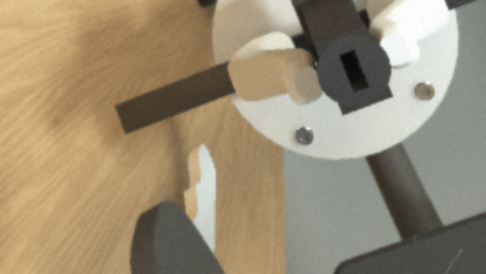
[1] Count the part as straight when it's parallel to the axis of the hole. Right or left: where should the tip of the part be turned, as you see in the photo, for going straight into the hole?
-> right

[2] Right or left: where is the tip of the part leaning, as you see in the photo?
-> left

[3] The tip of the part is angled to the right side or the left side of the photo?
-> It is angled to the left side.

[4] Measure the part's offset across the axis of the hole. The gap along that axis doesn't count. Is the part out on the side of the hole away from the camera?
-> Yes

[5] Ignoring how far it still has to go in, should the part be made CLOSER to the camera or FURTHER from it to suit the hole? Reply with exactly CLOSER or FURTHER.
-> CLOSER

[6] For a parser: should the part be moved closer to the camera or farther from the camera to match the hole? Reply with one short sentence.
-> It should be moved closer to the camera.

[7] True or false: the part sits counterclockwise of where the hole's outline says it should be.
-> True.

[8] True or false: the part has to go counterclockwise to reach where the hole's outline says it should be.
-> False.

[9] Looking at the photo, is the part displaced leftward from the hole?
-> Yes

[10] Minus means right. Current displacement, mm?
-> 26.8 mm

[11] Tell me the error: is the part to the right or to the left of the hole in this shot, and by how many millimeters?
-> To the left, 26.8 millimeters
